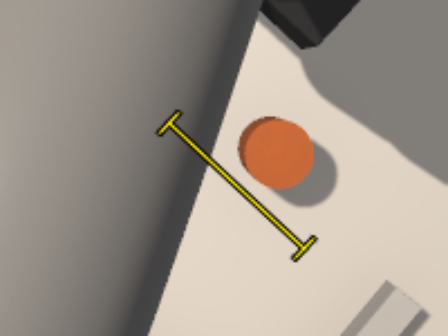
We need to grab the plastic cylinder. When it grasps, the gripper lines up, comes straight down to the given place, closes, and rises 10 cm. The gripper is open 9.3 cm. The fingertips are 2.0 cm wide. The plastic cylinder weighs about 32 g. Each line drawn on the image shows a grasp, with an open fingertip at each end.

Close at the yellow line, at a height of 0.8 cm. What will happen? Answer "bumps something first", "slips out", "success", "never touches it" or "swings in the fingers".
slips out
